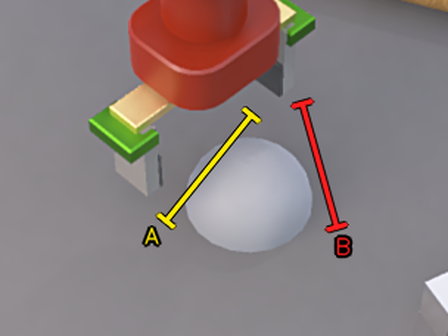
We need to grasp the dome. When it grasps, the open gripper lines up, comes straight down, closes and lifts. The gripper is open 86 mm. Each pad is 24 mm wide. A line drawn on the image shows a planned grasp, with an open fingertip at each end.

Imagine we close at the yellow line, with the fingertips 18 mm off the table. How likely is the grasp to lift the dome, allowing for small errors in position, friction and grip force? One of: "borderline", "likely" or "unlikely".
unlikely
